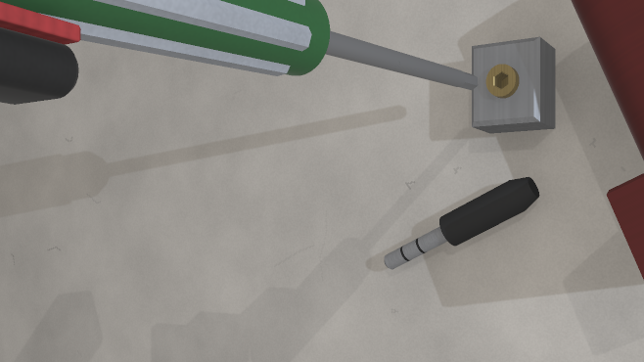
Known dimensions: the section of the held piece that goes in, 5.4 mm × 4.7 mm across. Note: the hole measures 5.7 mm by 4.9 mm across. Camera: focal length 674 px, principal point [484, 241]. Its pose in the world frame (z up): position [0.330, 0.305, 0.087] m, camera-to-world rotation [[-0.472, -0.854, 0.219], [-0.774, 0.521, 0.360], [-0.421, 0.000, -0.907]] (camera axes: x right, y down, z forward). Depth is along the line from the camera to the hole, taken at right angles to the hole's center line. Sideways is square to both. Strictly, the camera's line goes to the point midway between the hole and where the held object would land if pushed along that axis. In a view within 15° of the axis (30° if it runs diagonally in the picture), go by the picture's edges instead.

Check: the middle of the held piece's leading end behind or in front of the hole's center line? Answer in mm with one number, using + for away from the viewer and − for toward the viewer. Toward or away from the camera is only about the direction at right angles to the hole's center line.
6
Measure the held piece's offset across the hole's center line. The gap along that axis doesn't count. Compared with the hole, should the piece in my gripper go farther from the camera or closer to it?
It should go closer to the camera.
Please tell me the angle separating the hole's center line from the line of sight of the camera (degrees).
27
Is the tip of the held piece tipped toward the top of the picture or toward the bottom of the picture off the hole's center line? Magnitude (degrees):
5° up
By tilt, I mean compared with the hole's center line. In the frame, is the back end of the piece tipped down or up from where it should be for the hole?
down
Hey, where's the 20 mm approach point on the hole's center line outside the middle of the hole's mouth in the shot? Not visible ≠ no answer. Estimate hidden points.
[475, 66]
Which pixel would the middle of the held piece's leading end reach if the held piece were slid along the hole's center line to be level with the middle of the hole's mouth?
[480, 86]
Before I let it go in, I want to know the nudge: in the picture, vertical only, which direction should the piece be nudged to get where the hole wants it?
Up
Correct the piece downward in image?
No
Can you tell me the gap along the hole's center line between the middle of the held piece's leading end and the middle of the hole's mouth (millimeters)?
7
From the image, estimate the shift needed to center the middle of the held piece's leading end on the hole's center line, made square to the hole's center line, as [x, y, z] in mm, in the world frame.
[-2.6, -7.2, 0.0]
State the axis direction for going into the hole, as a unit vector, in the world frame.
[0.00, 0.00, -1.00]
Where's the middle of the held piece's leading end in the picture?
[471, 82]
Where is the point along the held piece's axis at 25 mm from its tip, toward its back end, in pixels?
[435, 72]
